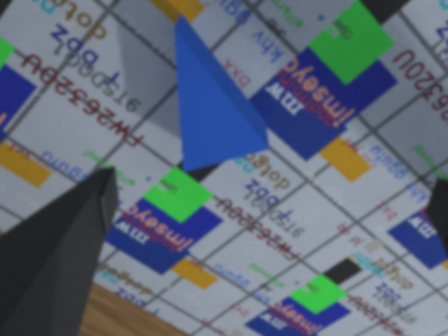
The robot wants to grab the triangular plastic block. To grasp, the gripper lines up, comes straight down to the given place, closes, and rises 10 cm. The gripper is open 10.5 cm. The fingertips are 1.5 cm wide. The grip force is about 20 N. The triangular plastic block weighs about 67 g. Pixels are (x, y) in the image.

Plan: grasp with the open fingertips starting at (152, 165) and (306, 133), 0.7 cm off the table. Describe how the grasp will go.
It's held firmly, and lifts cleanly.
